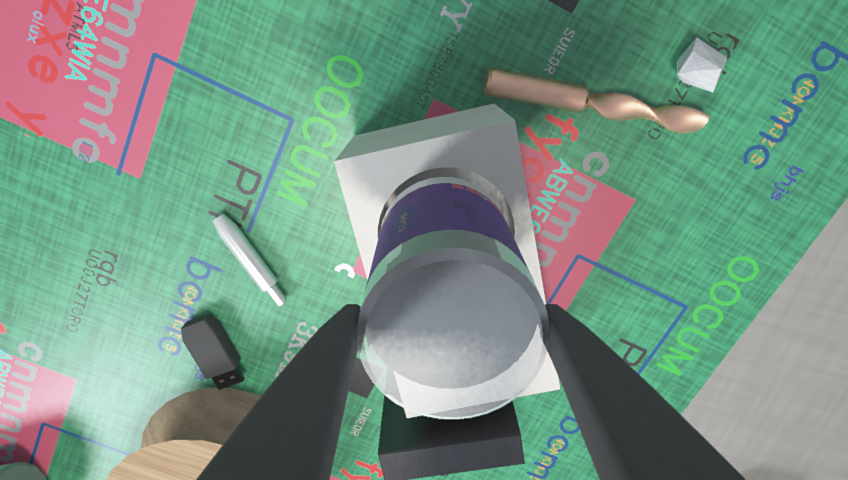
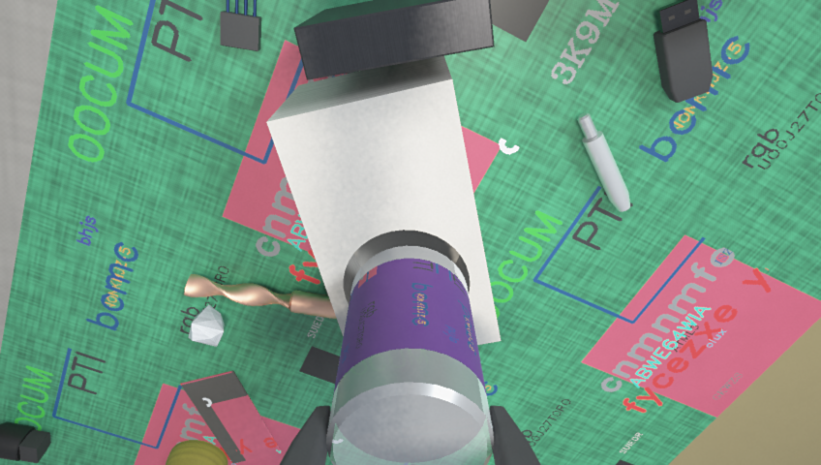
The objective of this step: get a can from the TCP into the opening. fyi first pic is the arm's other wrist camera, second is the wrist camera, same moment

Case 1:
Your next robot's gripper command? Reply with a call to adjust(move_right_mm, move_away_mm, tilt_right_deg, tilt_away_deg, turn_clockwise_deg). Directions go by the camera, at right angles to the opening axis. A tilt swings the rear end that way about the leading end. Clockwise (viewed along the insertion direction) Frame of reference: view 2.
adjust(-1.1, -0.6, 0, 0, 0)
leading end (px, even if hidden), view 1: (443, 237)
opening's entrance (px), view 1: (446, 235)
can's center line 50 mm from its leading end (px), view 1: (449, 299)
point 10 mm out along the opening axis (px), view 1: (447, 244)
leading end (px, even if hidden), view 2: (409, 293)
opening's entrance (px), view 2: (406, 286)
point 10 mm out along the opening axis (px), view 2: (406, 301)
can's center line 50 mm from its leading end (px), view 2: (409, 388)
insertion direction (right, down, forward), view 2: [0.00, -0.46, 0.89]
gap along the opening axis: 4 mm
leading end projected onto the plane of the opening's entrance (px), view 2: (409, 287)
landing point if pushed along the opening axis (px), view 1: (443, 233)
